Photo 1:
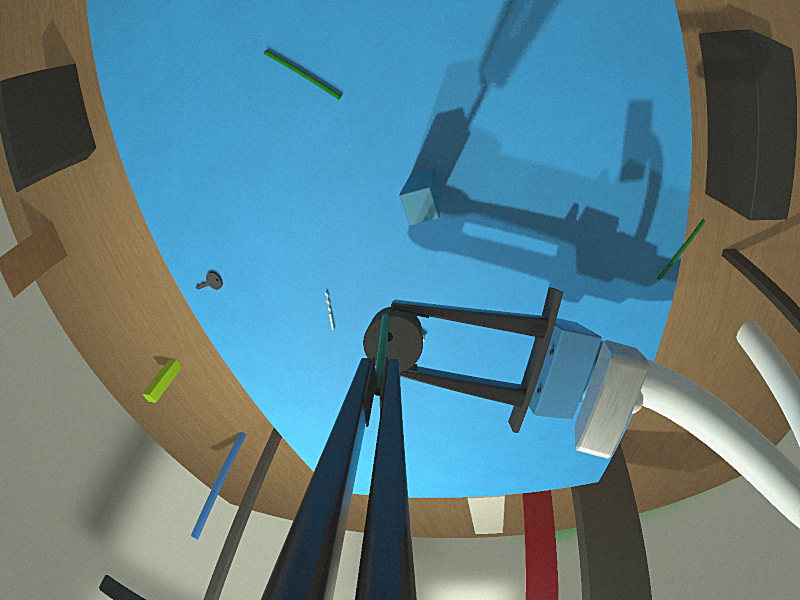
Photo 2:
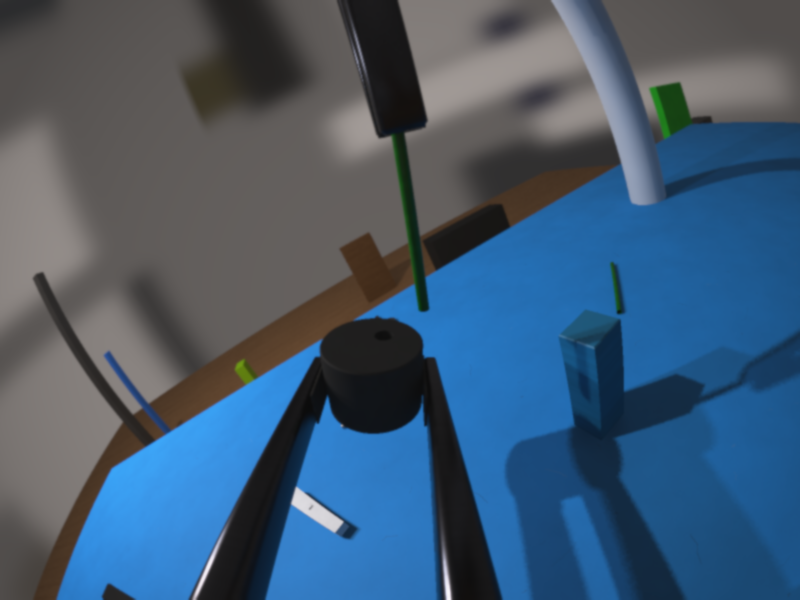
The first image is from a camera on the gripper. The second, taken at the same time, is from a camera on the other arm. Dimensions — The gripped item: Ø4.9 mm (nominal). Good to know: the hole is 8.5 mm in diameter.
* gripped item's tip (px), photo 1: (385, 316)
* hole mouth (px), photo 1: (387, 336)
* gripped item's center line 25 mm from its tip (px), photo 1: (384, 331)
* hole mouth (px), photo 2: (383, 335)
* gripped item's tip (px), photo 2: (423, 309)
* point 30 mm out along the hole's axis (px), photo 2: (380, 271)
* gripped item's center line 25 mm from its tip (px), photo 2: (416, 255)
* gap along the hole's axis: 1.14 cm
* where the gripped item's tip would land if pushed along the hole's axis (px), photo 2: (423, 331)
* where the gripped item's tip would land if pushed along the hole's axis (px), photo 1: (387, 313)
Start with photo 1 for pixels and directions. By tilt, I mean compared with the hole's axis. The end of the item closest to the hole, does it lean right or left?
It leans left.
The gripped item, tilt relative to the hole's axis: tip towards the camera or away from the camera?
towards
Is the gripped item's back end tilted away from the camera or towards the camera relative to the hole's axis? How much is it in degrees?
7 degrees away
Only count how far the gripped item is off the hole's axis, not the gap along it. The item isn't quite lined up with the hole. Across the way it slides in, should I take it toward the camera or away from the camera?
away
